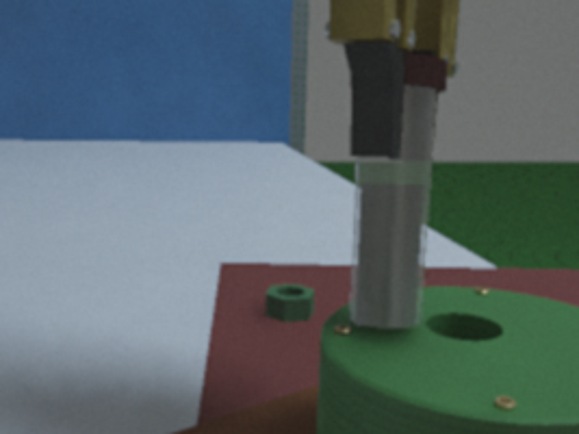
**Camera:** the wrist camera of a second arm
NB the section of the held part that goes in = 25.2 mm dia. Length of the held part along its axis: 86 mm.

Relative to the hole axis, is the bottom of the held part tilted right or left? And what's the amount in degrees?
Right, 2°

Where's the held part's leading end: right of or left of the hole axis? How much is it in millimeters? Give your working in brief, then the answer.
Bottom at [385, 323], hole at [464, 326]
Gap along the axis ≈ 2.1 mm
Pushed straight in, it lands at [384, 329]
Its miss has a component of 78.7 px left
Scale that way ≈ 2.8 px/mm
Offset = 78.7 / 2.8 = 28.1 mm
Answer: Left, 28.1 mm

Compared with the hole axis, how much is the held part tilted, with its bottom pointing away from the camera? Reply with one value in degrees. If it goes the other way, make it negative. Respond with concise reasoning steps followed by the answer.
If it were straight, the held part would be seen about 69° from end-on
It's seen about 79° from end-on
Its upper end leans 79 - 69 = 10° away from the camera, so its bottom points towards the camera
Answer: -10

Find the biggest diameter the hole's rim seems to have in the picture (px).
78 px

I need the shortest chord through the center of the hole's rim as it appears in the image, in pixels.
27 px

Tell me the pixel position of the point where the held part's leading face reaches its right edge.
[417, 325]

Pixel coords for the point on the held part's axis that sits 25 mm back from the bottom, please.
[389, 252]

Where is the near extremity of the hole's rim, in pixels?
[464, 340]

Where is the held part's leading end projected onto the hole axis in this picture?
[464, 321]
